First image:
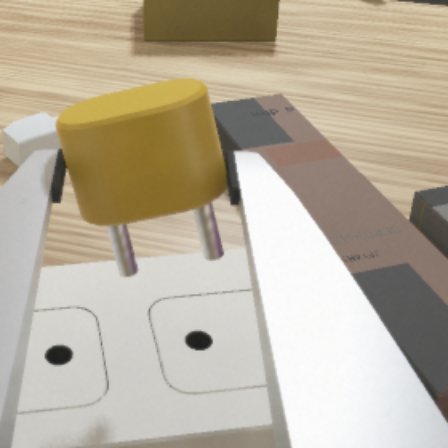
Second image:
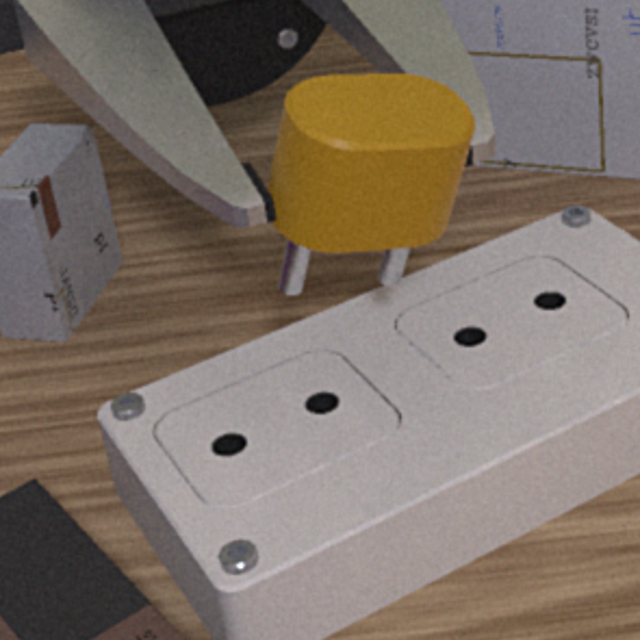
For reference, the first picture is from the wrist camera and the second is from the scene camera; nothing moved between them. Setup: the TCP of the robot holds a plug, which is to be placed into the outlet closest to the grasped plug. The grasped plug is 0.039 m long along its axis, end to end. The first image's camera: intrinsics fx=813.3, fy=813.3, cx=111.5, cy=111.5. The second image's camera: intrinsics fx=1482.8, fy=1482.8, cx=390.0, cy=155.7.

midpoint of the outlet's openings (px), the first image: [238, 336]
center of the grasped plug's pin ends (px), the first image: [171, 265]
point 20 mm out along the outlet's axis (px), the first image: [243, 268]
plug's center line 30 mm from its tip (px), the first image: [139, 139]
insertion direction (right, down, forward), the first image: [0.01, 0.88, 0.47]
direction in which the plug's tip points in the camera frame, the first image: [0.25, 0.93, 0.26]
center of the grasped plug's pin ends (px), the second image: [339, 284]
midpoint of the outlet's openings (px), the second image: [276, 423]
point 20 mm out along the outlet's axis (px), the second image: [260, 334]
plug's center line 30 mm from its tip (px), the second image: [372, 149]
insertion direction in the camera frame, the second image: [0.10, 0.87, 0.48]
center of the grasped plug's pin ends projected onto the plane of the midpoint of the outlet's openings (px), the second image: [354, 387]
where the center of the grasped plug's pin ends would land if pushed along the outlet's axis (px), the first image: [169, 344]

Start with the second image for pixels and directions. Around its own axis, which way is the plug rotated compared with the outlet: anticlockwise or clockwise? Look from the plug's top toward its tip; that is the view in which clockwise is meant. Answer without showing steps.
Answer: clockwise

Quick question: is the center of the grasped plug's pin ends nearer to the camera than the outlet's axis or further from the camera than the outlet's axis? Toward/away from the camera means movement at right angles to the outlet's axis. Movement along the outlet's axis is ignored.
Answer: further

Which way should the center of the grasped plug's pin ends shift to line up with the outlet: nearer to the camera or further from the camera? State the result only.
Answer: nearer

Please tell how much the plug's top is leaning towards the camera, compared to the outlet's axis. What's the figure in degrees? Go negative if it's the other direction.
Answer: +8

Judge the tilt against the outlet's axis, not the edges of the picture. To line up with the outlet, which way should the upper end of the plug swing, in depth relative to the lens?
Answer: Away from the lens

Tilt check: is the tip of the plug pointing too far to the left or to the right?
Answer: left

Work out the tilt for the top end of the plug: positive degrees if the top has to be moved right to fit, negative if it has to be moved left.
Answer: -16°
